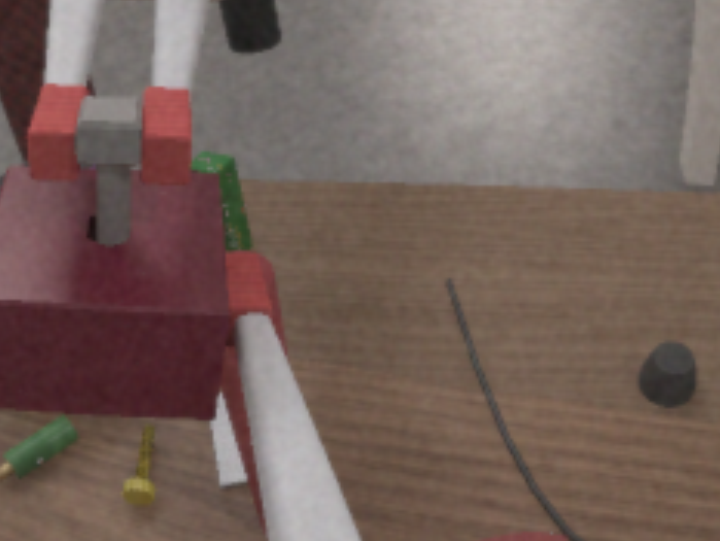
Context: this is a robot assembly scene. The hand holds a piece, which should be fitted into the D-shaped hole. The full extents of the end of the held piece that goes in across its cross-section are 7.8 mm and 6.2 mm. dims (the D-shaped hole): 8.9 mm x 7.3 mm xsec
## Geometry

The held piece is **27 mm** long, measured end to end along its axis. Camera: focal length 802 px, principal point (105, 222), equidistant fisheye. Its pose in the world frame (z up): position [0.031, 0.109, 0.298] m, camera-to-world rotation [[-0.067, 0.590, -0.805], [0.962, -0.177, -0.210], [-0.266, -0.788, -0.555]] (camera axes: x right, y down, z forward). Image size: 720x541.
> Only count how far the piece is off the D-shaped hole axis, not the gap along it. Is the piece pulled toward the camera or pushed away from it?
pulled

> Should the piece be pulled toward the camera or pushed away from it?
pushed

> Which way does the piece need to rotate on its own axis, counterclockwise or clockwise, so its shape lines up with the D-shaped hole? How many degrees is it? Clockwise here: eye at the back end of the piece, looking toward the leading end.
Hard to tell from this view: probably between 27 degrees clockwise and 4 degrees counterclockwise. I'd look again from closer, or from another side.

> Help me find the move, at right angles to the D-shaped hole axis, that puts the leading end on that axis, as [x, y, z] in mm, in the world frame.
[-2.2, -1.6, 0.4]

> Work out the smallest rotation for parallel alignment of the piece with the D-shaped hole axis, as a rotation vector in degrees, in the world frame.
[0, 0, 0]

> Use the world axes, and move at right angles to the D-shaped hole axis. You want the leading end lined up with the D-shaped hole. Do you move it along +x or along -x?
-x

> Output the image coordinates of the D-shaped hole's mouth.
(102, 227)

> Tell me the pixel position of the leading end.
(110, 234)

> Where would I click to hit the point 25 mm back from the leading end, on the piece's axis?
(110, 120)

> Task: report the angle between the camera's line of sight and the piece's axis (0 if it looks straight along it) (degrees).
53 degrees

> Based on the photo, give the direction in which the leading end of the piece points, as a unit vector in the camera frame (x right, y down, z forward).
[0.00, 0.81, 0.59]

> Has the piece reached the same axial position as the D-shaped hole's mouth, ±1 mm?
Yes

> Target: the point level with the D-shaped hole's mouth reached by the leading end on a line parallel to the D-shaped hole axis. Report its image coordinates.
(110, 234)

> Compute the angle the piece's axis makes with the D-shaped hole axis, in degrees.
0 degrees
